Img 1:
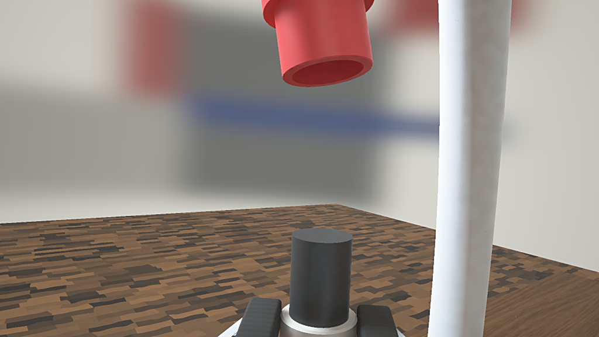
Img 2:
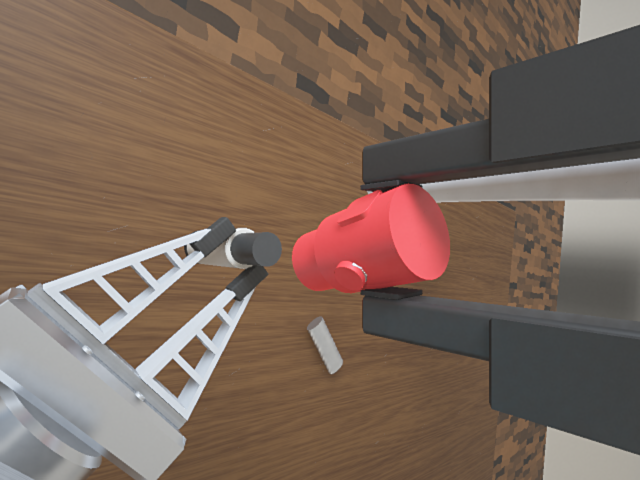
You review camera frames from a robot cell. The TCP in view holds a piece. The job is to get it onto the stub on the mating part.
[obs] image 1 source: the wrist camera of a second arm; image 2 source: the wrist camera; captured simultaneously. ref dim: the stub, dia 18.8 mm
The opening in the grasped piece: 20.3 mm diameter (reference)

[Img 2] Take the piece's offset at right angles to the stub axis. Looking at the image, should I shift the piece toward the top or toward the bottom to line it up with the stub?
Shift it toward the top of the image.
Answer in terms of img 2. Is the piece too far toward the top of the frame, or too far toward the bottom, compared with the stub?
Too far toward the bottom
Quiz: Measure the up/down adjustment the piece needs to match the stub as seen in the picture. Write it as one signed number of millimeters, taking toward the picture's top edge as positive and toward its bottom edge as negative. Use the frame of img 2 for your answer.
+4.7 mm
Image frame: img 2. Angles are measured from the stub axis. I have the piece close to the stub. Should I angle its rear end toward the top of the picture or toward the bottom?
Bottom
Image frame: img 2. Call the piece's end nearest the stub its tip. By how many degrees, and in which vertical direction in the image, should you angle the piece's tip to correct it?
13° up
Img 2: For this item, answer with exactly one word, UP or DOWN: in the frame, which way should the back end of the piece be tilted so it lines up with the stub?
DOWN
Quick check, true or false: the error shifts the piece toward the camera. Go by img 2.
True
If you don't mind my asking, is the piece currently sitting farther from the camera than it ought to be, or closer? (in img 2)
closer
